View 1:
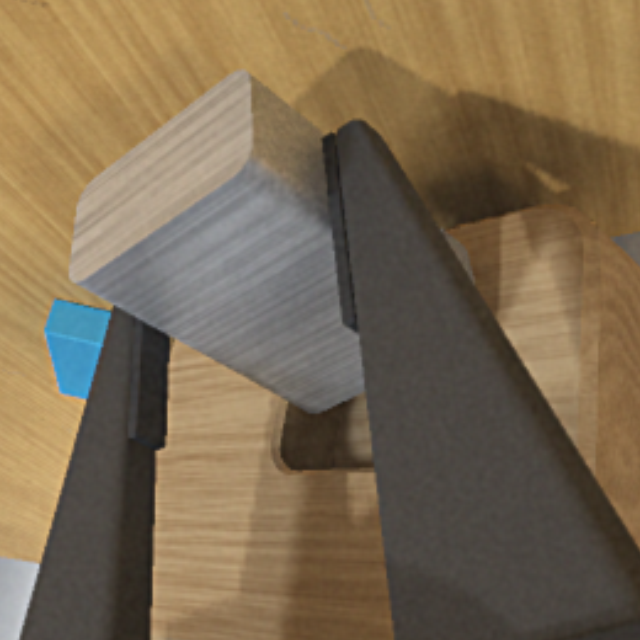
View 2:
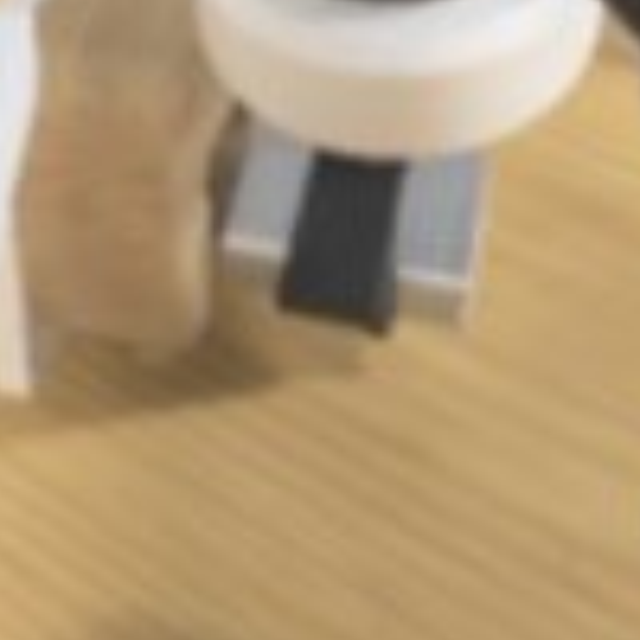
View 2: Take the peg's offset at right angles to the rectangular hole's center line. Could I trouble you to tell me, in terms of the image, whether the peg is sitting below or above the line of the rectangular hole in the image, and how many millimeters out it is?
Below, 9 mm

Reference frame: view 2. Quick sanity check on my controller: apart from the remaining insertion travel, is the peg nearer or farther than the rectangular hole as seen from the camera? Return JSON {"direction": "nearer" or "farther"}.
{"direction": "farther"}

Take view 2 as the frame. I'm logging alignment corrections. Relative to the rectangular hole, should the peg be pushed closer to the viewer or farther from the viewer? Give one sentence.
It should be pushed closer to the viewer.

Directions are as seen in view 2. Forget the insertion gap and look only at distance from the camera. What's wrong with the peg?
Too far from the camera.
